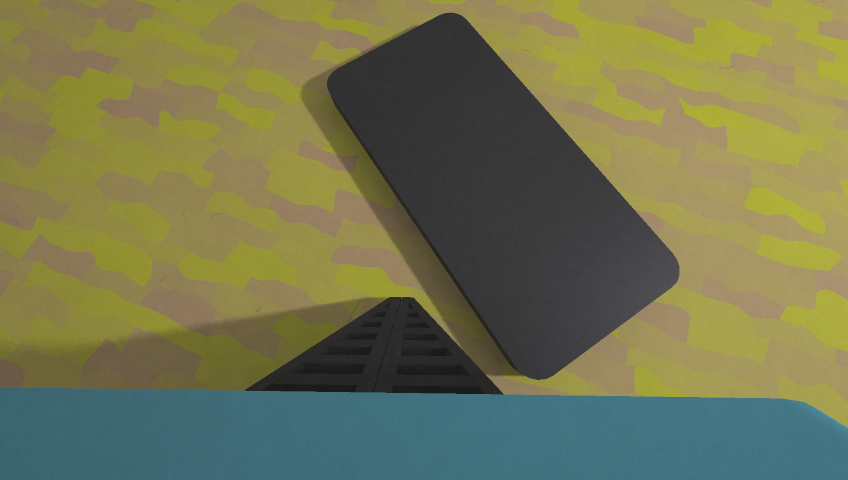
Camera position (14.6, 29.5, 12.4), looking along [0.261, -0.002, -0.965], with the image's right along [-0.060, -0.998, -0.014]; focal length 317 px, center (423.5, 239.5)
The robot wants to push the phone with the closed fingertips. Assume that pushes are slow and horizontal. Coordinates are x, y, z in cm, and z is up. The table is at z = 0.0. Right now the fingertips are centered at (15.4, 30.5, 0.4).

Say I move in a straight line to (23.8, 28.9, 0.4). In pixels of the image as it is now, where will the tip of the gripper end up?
(430, 108)

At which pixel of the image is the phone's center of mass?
(485, 171)

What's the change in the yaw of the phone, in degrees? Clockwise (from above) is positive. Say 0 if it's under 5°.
24
